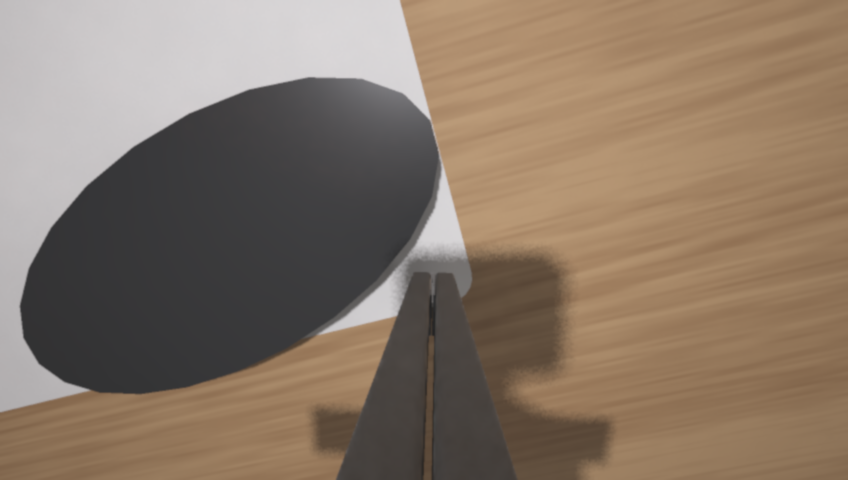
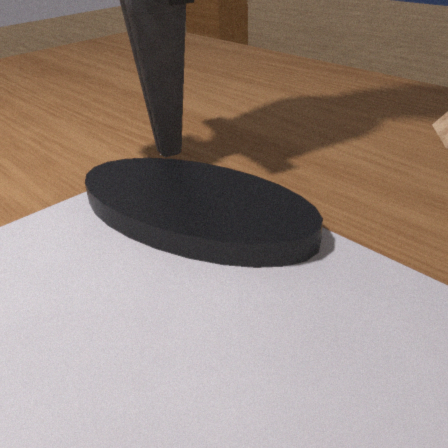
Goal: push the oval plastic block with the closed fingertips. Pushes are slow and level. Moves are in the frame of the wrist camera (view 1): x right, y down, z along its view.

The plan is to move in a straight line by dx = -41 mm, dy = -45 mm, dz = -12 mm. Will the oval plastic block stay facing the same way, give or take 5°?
No

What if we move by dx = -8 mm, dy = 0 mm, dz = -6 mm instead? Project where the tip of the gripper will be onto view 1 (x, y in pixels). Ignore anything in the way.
(410, 292)

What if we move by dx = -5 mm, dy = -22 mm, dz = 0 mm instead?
(418, 231)

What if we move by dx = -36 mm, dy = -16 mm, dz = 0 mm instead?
(335, 246)
